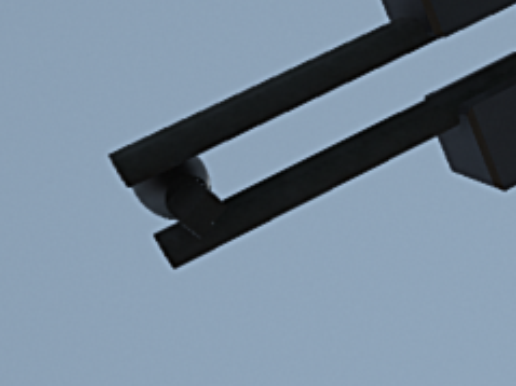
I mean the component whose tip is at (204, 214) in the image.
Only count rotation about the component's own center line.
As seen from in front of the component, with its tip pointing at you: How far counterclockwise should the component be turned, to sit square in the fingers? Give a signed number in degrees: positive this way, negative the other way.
-24
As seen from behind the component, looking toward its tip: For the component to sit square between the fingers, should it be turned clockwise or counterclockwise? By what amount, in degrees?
24° counterclockwise
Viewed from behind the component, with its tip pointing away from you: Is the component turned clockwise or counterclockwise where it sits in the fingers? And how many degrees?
24° clockwise
